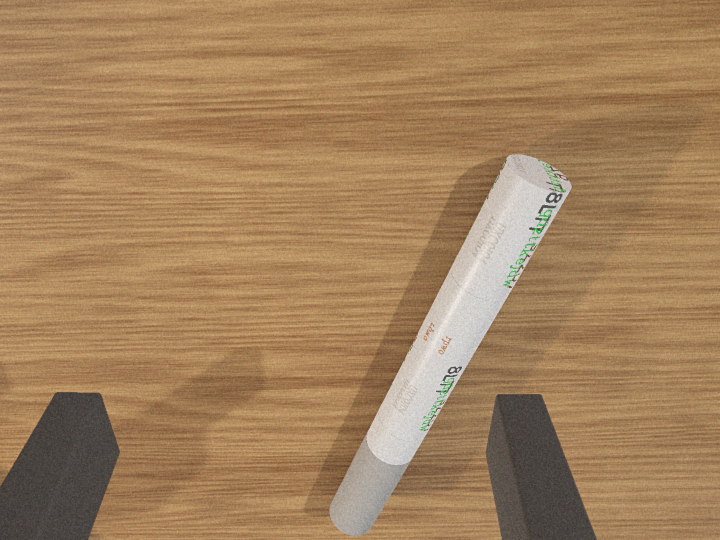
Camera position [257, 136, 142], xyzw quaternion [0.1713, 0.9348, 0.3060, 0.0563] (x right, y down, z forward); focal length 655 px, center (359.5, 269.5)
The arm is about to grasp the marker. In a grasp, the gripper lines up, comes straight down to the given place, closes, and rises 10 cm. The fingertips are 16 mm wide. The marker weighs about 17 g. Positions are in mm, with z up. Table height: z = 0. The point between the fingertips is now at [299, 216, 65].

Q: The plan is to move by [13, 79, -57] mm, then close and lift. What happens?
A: It's held firmly, and lifts cleanly.

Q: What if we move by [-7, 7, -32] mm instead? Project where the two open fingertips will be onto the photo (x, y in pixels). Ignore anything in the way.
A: [202, 319] and [506, 320]
